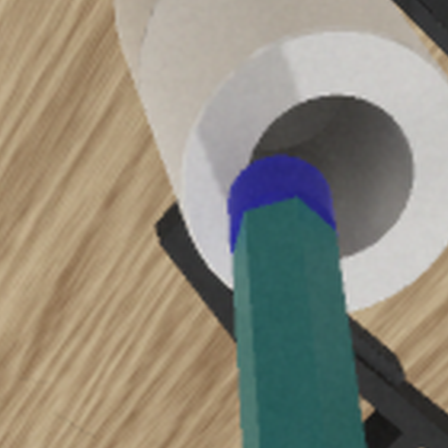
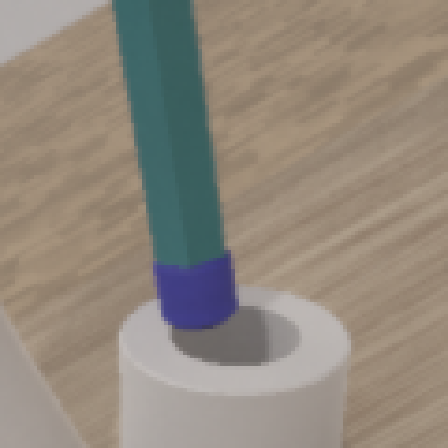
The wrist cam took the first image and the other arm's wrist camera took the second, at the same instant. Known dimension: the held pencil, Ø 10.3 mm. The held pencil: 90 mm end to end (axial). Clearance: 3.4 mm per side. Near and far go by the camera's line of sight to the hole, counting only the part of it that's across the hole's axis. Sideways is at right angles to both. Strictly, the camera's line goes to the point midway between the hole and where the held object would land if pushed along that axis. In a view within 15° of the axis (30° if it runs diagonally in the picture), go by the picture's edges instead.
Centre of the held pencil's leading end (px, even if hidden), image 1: (279, 199)
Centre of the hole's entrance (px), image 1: (330, 180)
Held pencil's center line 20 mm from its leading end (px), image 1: (289, 307)
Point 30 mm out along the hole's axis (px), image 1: (404, 319)
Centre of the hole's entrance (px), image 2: (235, 334)
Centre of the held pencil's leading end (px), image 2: (200, 317)
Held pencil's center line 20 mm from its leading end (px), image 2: (178, 166)
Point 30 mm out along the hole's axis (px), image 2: (243, 101)
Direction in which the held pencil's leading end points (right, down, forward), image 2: [0.13, 0.84, 0.53]
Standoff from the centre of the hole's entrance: 1 mm
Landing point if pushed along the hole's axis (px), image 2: (200, 322)
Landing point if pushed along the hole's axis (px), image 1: (277, 196)

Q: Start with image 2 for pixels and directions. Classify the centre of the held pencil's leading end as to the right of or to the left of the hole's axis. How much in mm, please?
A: 5 mm left

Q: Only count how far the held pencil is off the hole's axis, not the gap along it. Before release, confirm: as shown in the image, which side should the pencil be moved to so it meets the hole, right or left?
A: Right

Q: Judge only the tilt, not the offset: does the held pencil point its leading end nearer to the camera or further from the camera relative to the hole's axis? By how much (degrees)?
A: 3.2 deg nearer

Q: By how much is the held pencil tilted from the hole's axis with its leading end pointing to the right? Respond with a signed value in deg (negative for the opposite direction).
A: 9.0

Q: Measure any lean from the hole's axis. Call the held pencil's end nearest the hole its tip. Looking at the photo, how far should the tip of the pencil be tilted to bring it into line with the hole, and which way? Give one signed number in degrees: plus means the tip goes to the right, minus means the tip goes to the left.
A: -9.0°

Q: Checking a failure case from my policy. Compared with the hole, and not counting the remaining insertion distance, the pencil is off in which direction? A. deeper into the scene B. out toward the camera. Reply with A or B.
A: A

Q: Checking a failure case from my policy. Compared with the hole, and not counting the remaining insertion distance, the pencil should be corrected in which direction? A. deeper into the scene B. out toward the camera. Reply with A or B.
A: B

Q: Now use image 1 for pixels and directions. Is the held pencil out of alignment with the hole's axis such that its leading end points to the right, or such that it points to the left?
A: Right

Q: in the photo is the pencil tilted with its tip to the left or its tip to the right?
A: right

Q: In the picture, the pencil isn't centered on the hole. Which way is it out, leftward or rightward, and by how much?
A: Leftward, 5 mm
